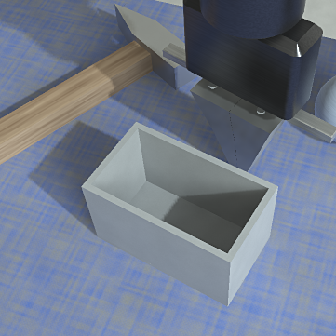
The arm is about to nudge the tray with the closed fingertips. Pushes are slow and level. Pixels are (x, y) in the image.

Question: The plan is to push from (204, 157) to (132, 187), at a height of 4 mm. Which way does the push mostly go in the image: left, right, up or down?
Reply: left

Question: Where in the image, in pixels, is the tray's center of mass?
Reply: (181, 217)

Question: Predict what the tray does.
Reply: It slides, and turns counterclockwise by about 30° (seen from above).
